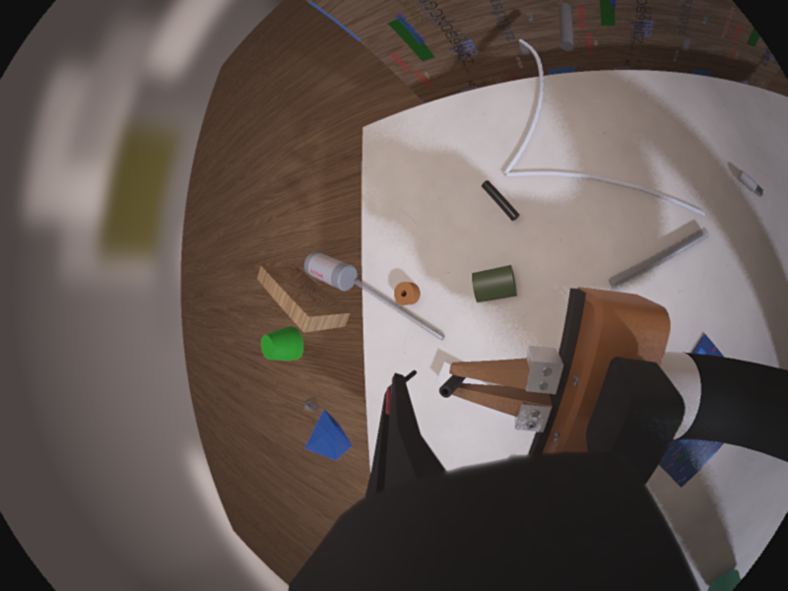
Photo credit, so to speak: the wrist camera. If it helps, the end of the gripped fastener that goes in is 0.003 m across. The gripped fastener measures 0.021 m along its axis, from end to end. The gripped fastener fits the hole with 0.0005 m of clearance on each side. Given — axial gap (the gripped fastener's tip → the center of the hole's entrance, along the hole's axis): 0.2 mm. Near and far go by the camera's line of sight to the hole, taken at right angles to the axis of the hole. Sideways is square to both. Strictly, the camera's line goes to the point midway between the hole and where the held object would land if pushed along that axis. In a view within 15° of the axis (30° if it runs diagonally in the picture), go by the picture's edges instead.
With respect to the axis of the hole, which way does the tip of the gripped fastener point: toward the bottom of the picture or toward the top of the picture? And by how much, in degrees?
up, 1°

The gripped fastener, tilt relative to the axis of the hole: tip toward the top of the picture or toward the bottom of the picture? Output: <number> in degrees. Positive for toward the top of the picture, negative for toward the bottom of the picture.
1

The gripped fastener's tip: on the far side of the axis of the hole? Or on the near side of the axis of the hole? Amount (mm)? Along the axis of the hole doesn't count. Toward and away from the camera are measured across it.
far side, 5.6 mm

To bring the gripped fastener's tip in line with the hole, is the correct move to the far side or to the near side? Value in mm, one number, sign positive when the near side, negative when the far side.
5.6

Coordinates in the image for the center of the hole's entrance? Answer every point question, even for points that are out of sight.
x=445, y=391

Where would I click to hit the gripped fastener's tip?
x=415, y=372

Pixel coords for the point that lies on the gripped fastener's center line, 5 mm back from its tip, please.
x=409, y=376

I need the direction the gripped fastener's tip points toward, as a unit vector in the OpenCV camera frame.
[0.58, -0.21, 0.79]

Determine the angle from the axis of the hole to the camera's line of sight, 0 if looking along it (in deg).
37°

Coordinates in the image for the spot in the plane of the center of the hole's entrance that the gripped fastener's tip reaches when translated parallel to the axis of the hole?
x=415, y=371

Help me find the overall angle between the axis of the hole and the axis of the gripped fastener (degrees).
4°
